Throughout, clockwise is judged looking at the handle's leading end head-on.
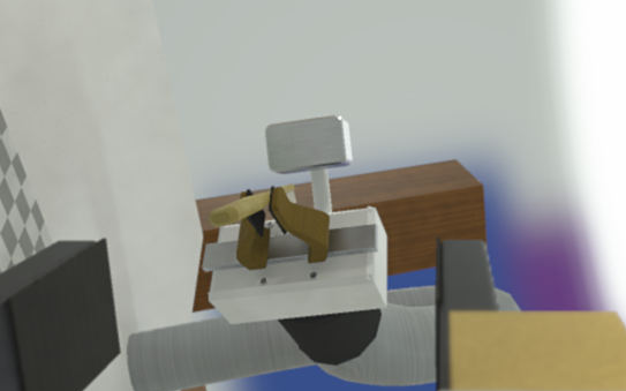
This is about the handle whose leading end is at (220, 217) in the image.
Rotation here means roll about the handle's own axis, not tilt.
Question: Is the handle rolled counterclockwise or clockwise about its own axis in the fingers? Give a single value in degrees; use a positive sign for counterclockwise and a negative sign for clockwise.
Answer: 5.4

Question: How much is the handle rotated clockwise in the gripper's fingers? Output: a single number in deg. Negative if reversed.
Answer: -5.4
